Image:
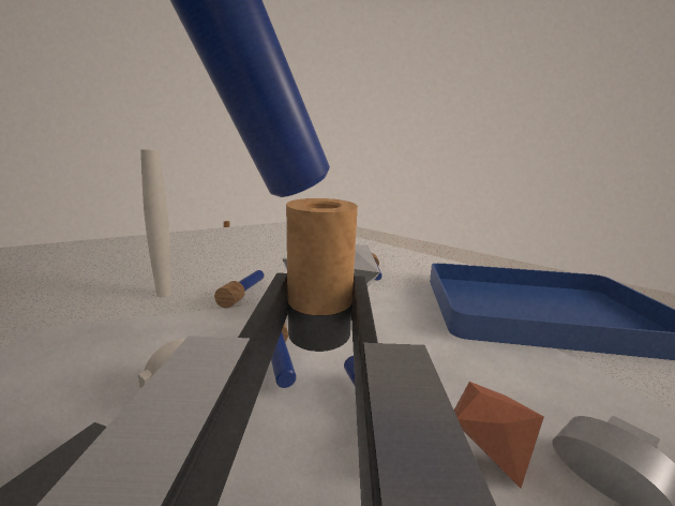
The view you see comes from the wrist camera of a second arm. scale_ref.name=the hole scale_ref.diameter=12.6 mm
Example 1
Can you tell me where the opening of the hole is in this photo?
[322, 204]

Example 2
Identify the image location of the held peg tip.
[301, 184]

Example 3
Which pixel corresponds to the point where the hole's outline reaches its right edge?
[339, 204]

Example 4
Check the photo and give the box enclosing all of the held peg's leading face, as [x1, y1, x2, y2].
[277, 171, 326, 197]

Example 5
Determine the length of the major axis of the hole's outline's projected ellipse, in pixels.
35 px

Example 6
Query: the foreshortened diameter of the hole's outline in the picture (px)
7 px

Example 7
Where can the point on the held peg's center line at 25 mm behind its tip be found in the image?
[234, 38]

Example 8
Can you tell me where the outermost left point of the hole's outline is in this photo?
[304, 204]

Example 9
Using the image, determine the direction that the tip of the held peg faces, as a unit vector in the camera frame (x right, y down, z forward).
[0.36, 0.82, 0.45]

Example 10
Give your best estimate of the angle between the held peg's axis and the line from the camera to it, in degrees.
76°

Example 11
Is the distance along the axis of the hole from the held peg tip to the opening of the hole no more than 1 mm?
no

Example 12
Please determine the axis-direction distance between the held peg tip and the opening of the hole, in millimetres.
14.4 mm

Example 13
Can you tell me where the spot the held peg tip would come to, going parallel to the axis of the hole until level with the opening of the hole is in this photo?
[301, 254]

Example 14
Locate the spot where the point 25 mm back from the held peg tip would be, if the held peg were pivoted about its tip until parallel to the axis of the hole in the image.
[302, 31]

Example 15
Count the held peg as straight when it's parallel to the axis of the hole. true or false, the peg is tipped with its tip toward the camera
false

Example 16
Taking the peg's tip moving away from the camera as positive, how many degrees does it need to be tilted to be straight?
-8°

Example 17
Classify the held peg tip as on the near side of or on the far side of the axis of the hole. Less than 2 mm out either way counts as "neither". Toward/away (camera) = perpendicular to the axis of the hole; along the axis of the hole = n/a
near side

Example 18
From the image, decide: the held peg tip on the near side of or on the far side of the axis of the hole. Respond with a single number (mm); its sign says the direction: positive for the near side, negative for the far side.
53.4

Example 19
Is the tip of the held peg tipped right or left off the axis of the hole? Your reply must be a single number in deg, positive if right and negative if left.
24
